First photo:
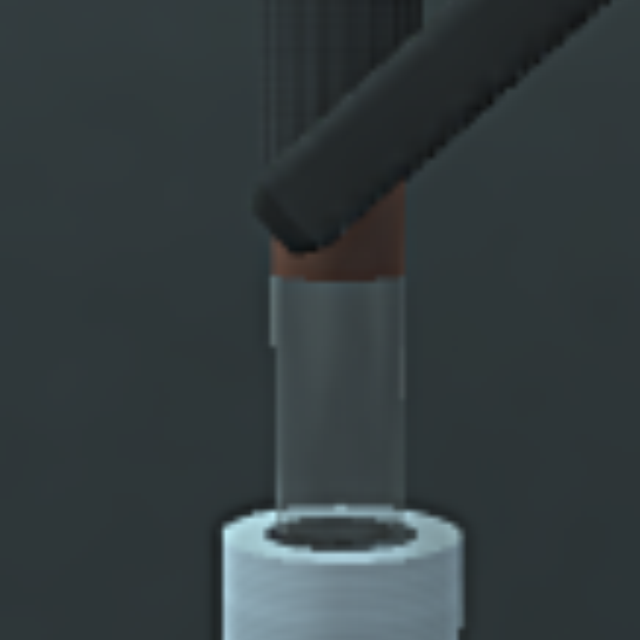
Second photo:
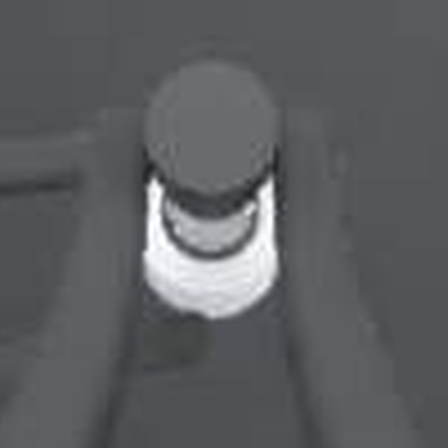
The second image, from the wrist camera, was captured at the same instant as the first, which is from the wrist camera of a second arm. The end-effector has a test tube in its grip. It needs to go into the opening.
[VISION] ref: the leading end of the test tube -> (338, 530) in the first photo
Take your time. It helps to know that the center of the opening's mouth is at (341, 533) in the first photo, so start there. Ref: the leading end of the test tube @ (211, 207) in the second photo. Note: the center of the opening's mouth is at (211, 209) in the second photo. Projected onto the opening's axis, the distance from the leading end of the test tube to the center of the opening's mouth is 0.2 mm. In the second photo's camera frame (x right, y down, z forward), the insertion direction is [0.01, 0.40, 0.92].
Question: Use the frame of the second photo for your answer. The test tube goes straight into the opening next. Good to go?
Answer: Yes. It's lined up and straight, so push it straight in.
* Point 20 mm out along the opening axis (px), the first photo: (342, 262)
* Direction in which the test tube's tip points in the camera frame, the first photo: [0.00, 0.99, 0.13]
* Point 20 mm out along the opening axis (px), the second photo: (210, 173)
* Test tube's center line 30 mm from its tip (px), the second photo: (211, 148)
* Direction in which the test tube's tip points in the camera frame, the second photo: [0.01, 0.40, 0.92]
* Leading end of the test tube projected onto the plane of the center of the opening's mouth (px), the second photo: (211, 208)
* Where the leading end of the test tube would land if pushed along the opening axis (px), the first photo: (338, 533)
